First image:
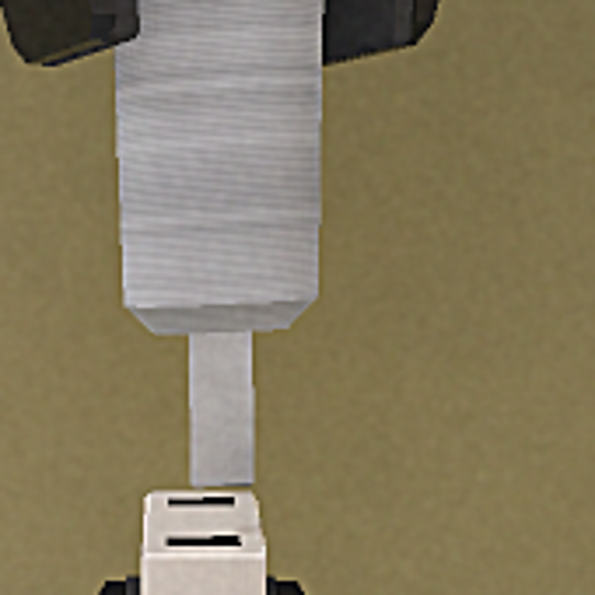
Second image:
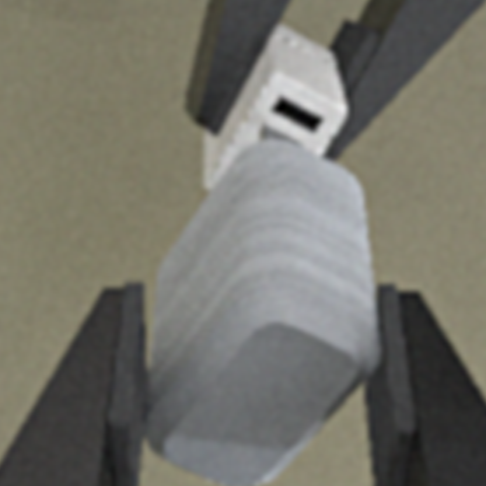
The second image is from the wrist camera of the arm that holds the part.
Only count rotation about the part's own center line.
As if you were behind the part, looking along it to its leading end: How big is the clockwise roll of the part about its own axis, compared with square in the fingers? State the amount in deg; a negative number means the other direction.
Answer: 30
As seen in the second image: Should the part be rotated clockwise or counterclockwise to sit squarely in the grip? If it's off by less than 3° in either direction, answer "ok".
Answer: Counterclockwise
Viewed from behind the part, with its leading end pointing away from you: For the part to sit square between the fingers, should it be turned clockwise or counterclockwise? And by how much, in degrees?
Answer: 30° counterclockwise
